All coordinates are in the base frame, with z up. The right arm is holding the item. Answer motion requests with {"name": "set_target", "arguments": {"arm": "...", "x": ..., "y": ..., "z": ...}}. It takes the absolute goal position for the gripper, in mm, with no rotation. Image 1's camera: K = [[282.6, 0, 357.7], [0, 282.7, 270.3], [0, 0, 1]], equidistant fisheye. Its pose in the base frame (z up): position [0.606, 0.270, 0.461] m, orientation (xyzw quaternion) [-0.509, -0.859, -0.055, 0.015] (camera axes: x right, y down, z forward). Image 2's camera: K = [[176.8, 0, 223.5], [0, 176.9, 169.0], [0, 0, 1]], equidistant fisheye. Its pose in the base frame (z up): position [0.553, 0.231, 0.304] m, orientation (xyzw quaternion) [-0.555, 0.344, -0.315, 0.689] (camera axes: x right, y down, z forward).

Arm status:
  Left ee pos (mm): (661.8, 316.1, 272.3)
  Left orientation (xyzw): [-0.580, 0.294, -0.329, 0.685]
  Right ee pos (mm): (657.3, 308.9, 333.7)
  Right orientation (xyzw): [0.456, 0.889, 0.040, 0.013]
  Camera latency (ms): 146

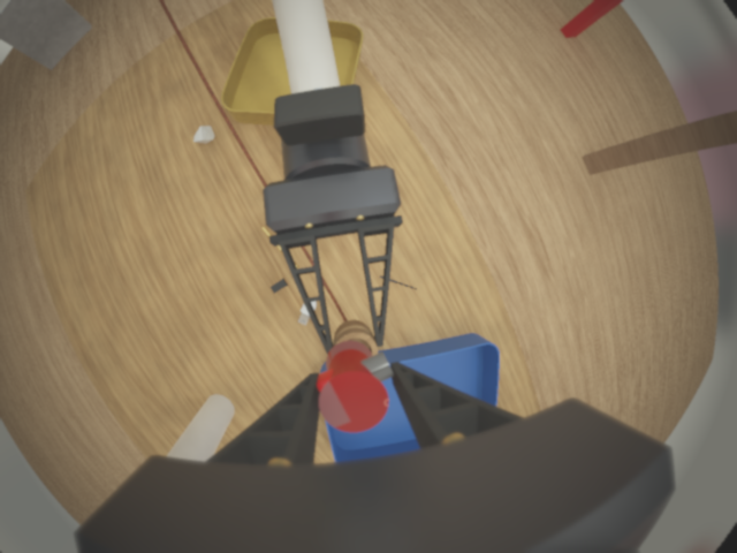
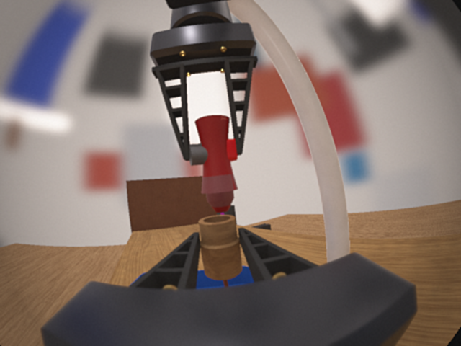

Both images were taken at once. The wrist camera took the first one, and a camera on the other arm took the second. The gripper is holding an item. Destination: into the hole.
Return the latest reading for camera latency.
146 ms
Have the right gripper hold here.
{"name": "set_target", "arguments": {"arm": "right", "x": 657.3, "y": 308.9, "z": 333.7}}
